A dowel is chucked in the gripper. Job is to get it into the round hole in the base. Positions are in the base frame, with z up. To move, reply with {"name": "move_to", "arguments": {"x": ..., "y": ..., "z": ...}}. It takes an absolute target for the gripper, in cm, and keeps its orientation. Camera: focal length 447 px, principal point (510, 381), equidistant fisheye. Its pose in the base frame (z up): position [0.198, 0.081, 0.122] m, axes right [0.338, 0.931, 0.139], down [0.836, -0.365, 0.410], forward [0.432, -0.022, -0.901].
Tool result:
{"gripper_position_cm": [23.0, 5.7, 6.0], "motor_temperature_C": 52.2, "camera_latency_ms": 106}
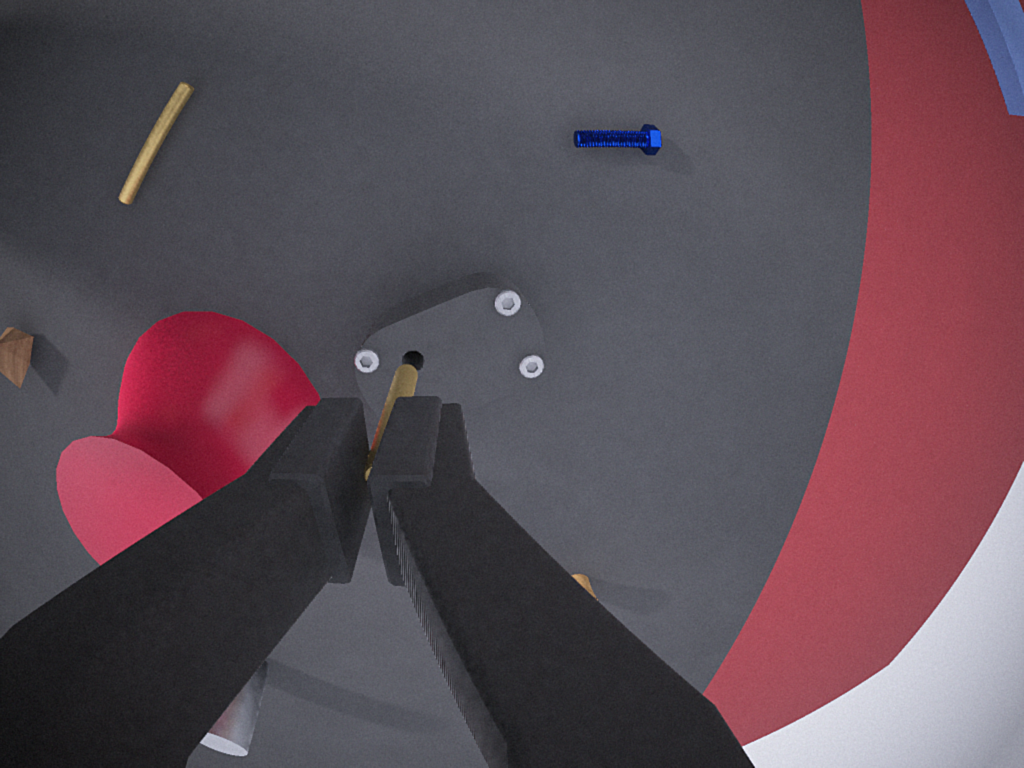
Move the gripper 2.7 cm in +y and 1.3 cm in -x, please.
{"name": "move_to", "arguments": {"x": 21.7, "y": 8.4, "z": 6.0}}

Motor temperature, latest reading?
52.2 C
